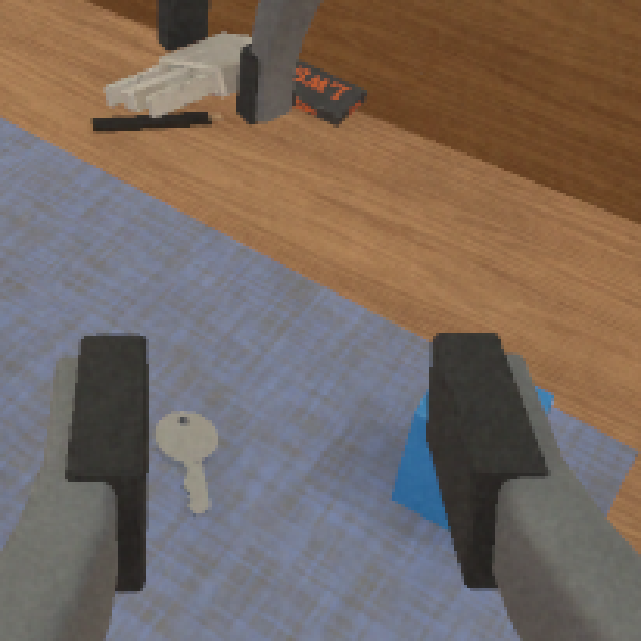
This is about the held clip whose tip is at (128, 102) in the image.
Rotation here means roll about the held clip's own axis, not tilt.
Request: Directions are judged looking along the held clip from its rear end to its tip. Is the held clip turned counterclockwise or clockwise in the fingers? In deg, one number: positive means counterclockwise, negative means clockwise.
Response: -27

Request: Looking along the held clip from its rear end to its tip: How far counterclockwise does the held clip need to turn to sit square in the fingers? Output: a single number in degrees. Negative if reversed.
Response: +27

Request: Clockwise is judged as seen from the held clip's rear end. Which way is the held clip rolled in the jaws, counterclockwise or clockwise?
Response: Clockwise

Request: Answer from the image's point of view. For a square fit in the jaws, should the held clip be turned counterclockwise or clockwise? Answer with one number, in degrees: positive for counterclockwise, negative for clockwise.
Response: -27
